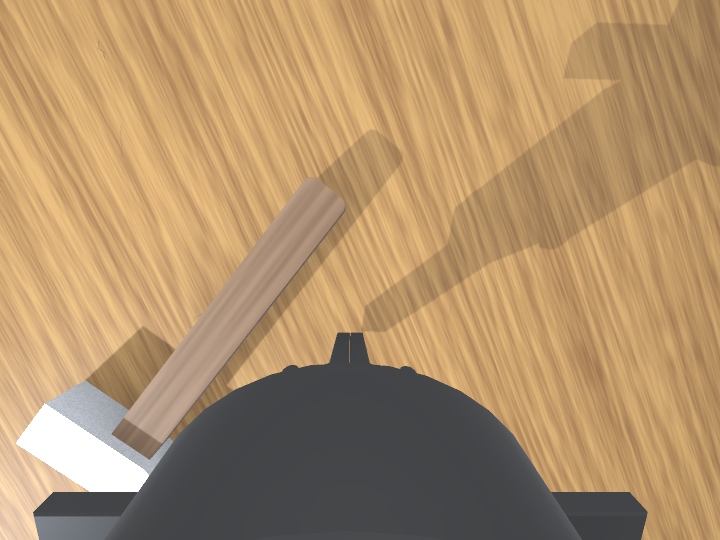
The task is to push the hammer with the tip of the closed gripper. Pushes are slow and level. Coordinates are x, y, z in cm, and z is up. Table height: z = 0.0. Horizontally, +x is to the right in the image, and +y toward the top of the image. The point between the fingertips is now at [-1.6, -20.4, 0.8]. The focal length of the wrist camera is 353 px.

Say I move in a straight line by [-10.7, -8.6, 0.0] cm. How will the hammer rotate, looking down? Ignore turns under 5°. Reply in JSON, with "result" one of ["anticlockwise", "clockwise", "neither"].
{"result": "clockwise"}
